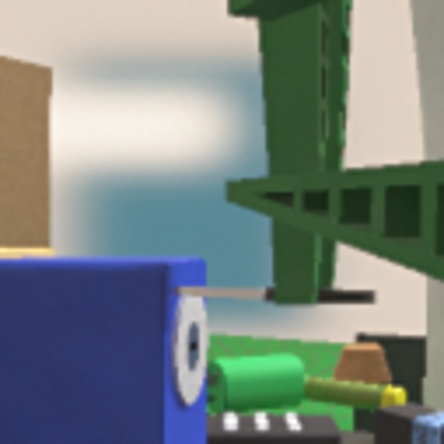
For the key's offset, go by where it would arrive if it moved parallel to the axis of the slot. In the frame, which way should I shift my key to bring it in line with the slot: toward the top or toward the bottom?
bottom

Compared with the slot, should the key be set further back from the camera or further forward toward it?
Further back

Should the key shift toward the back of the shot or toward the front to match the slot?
Toward the back

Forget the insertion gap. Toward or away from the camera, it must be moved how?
Away from the camera
